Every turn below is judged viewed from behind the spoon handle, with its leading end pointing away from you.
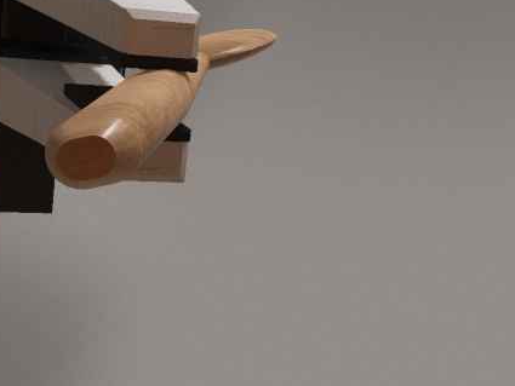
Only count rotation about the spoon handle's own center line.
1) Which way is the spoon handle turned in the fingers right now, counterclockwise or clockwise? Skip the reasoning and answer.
clockwise
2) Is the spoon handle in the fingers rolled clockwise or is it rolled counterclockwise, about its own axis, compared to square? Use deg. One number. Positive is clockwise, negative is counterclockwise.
19
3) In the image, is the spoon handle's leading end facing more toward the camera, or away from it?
toward
